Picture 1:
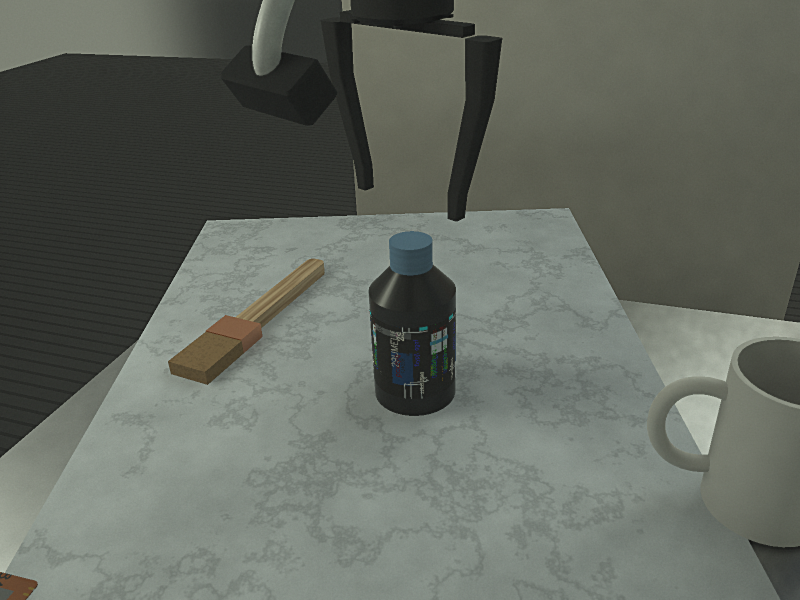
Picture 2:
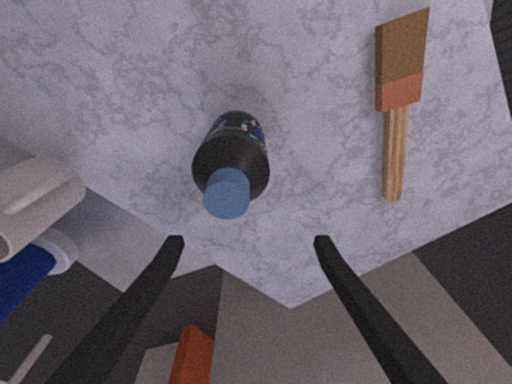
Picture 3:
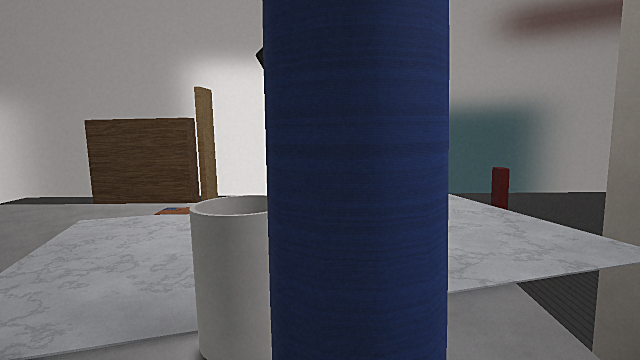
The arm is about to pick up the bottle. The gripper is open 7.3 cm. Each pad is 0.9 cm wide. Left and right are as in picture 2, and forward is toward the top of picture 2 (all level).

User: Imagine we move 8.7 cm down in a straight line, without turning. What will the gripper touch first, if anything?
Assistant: The bottle
